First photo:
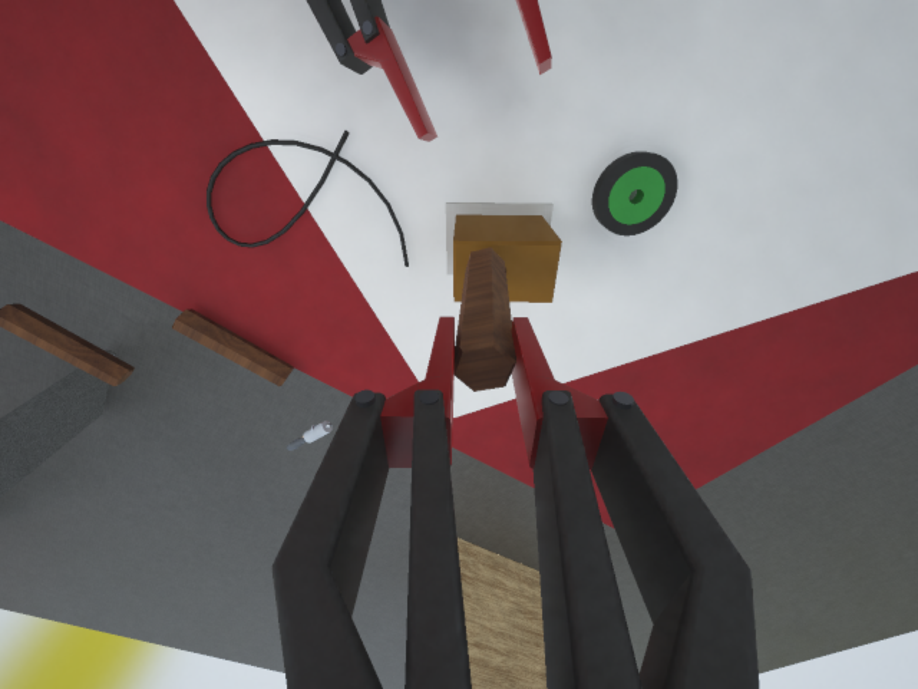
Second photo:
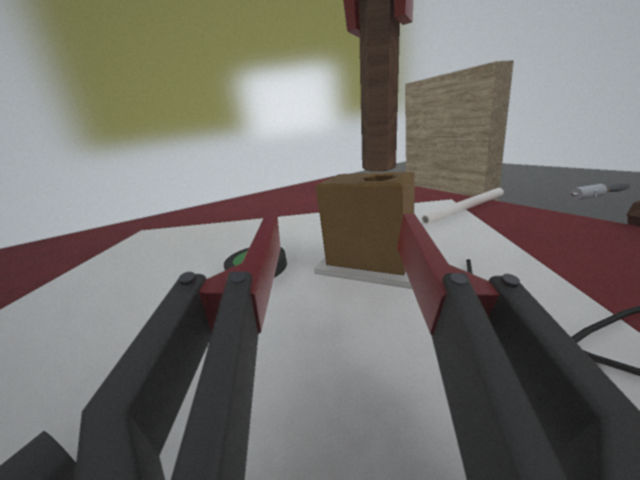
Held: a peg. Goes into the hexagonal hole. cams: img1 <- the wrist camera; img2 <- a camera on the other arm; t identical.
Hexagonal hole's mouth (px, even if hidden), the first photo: [487, 272]
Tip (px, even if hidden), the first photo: [484, 265]
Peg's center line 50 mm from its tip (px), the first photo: [484, 308]
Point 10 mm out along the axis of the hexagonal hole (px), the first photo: [488, 279]
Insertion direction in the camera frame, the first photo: [0.02, -0.54, 0.84]
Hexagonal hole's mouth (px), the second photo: [379, 177]
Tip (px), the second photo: [378, 169]
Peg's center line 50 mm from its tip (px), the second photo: [379, 80]
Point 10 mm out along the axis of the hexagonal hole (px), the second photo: [378, 162]
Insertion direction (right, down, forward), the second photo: [0.12, 0.92, 0.37]
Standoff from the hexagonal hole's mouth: 6.8 mm
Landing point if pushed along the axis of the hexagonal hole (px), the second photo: [379, 179]
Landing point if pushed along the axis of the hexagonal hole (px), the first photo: [484, 261]
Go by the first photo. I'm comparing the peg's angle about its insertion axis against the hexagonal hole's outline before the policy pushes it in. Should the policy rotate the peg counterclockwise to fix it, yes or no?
No.
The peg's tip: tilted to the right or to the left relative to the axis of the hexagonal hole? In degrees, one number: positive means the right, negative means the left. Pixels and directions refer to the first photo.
3
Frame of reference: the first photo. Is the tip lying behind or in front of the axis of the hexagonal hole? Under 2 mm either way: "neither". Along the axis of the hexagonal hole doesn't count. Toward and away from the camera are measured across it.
In front
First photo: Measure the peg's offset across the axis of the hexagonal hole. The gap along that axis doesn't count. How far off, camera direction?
7.0 mm too close to the camera.
